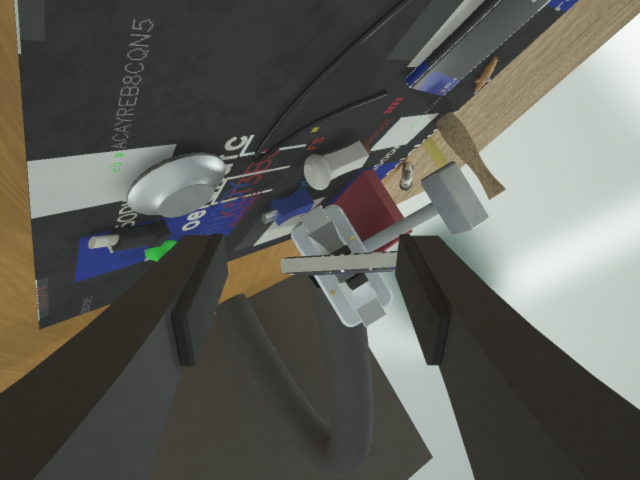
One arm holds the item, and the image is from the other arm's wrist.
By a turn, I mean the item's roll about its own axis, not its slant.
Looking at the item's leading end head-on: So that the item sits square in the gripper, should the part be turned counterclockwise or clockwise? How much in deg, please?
28° counterclockwise
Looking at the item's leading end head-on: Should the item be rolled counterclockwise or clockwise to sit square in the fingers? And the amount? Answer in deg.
28° counterclockwise
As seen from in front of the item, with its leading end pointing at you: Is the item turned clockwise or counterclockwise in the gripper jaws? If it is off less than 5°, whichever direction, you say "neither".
Clockwise
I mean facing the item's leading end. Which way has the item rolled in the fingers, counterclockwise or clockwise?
Clockwise
